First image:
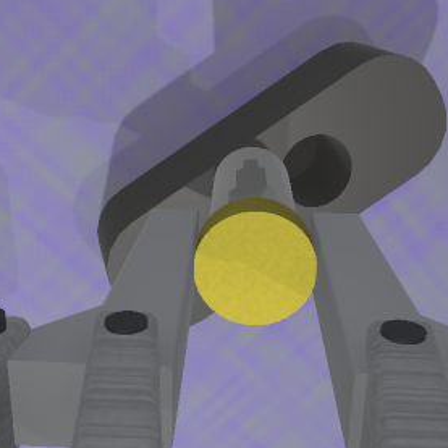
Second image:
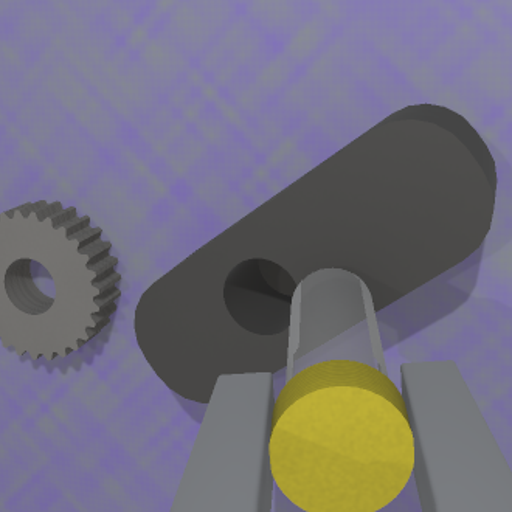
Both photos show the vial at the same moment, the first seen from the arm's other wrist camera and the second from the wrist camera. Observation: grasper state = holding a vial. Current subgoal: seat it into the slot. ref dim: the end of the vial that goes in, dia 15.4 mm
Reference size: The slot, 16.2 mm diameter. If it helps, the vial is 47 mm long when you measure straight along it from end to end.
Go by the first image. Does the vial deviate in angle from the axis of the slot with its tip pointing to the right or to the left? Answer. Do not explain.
Right
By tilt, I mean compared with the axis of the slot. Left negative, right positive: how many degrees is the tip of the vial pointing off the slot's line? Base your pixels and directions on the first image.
16°
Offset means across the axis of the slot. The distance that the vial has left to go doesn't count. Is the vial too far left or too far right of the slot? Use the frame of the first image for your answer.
left
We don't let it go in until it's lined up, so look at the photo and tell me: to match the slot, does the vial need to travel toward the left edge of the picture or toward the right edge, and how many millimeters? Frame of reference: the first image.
Toward the right edge, 15 mm
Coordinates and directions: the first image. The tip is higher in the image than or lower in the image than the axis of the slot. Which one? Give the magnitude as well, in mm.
0 mm
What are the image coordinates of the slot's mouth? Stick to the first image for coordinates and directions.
[316, 171]
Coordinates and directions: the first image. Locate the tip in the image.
[251, 182]
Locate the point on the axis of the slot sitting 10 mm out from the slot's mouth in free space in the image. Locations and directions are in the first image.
[334, 185]
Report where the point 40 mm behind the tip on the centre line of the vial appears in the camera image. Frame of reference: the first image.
[254, 253]
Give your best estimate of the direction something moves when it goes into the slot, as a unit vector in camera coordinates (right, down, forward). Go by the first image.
[-0.21, -0.37, 0.91]
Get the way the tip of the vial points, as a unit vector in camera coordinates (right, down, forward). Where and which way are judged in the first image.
[0.07, -0.36, 0.93]
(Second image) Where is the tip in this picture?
[331, 304]
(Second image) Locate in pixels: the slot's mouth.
[261, 297]
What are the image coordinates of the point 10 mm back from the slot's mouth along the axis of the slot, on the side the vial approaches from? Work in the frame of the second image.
[243, 317]
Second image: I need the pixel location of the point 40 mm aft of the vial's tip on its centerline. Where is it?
[339, 423]
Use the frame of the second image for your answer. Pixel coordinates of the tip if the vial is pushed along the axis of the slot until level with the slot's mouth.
[336, 298]
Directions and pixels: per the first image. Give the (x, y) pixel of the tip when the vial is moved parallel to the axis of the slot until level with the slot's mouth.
[246, 177]
